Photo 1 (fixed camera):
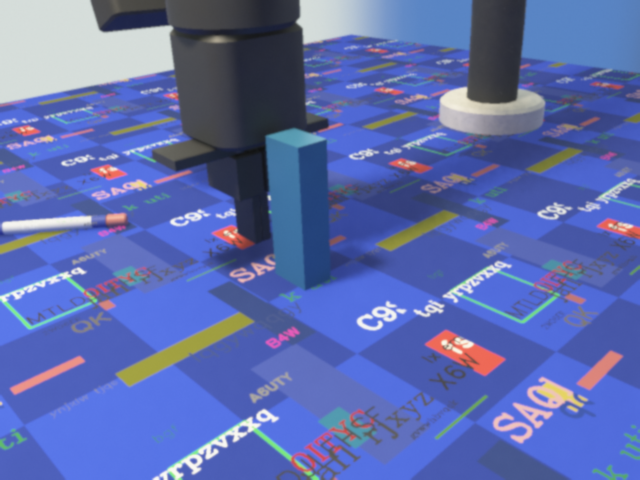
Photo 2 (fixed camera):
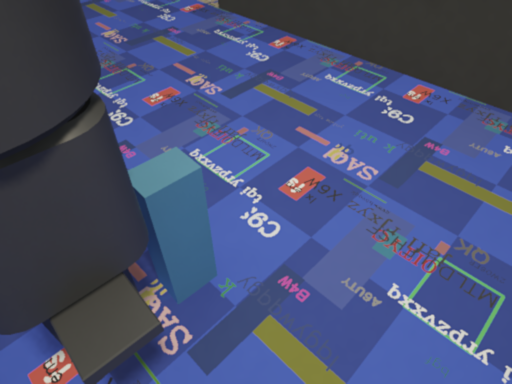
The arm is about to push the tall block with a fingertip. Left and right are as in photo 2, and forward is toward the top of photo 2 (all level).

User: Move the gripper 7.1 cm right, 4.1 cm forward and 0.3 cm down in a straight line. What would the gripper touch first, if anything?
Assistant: The tall block
